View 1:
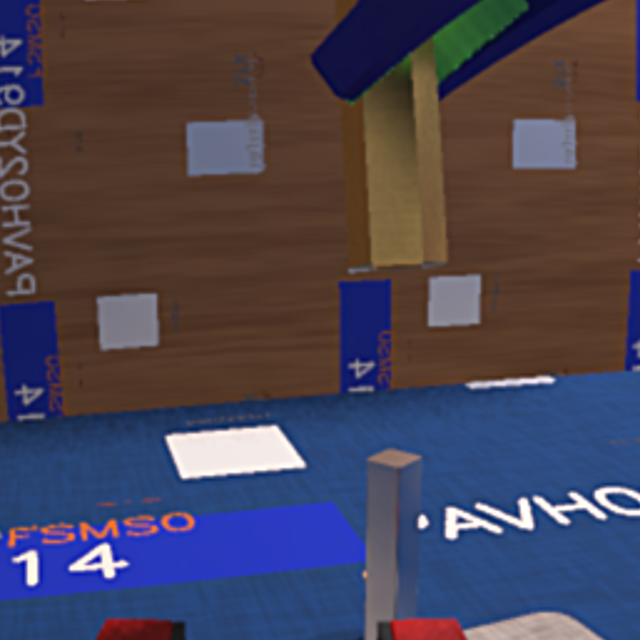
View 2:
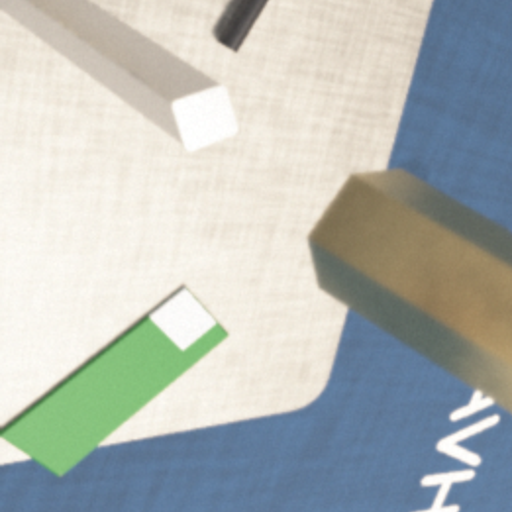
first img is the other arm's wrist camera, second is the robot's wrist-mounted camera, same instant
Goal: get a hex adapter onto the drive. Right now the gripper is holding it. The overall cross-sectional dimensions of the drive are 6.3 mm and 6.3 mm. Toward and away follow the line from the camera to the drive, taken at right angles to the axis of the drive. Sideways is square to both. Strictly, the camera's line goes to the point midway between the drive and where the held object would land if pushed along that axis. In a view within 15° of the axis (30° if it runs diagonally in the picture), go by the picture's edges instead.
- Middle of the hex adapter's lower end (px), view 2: (357, 226)
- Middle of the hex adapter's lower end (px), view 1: (398, 267)
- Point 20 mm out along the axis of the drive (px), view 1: (395, 330)
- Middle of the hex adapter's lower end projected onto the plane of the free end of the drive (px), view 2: (214, 126)
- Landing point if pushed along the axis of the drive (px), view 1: (396, 454)
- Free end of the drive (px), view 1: (394, 457)
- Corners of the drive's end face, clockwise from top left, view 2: (172, 103), (224, 84), (238, 132), (188, 151)
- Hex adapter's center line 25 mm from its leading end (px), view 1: (389, 102)
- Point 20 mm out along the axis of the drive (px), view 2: (299, 182)
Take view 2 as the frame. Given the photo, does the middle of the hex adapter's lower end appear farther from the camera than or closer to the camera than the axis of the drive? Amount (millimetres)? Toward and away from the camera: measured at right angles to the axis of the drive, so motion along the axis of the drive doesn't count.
Farther, 1 mm
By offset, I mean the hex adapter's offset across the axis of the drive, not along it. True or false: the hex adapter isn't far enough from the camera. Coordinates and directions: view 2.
False
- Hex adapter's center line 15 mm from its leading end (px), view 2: (472, 295)
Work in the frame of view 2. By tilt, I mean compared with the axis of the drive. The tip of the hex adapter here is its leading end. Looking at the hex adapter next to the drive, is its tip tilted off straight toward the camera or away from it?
Its tip is tilted off toward the camera.
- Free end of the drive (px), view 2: (206, 118)
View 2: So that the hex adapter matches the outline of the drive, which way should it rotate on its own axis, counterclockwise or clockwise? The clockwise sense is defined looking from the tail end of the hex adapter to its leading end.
Clockwise
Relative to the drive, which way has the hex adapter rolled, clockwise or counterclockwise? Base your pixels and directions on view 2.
Counterclockwise
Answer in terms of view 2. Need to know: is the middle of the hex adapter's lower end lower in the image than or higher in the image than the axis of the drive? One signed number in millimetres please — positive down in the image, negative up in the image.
0
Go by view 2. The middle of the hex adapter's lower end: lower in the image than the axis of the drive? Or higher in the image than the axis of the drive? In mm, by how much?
0 mm
